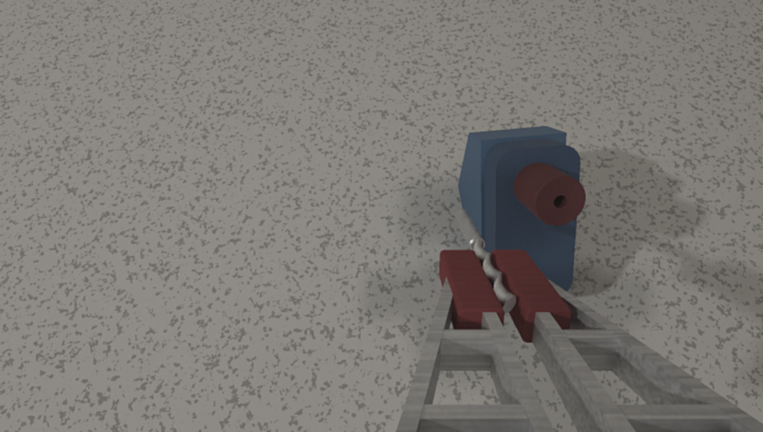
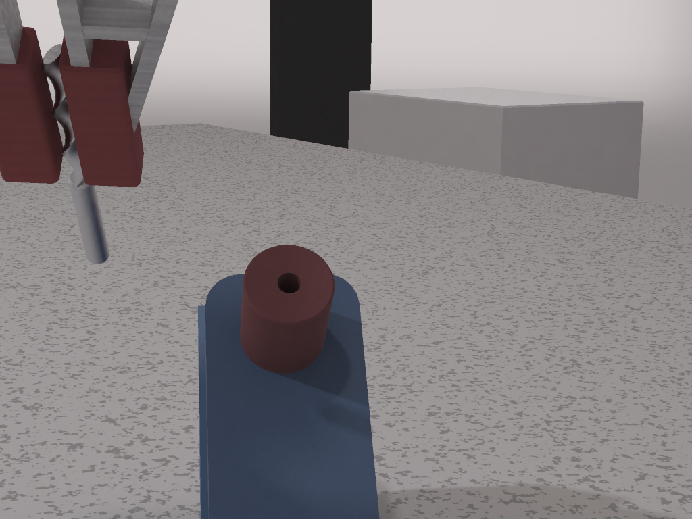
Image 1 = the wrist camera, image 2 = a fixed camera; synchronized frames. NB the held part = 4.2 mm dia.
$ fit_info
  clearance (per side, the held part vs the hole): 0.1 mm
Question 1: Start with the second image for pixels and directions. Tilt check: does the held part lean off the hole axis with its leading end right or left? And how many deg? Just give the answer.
2.2° right
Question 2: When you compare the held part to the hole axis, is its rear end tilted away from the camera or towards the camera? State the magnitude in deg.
0.2° away
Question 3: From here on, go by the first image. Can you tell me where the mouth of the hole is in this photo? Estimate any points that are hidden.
x=560, y=201
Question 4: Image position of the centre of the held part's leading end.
x=461, y=214
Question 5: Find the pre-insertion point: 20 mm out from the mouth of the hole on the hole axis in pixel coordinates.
x=589, y=221
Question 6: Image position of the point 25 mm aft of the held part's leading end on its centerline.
x=477, y=245
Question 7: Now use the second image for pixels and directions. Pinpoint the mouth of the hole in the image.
x=289, y=283
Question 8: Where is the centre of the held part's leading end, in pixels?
x=97, y=255
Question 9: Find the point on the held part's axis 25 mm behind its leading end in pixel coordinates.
x=80, y=176
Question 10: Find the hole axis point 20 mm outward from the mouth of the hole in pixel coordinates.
x=296, y=227
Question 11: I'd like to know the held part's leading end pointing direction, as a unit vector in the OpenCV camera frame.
[-0.06, 0.51, 0.86]
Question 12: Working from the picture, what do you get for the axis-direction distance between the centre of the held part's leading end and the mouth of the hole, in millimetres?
9
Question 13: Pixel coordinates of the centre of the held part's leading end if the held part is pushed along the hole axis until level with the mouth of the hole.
x=101, y=278
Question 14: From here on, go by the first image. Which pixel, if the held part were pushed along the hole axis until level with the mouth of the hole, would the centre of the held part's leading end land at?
x=456, y=206
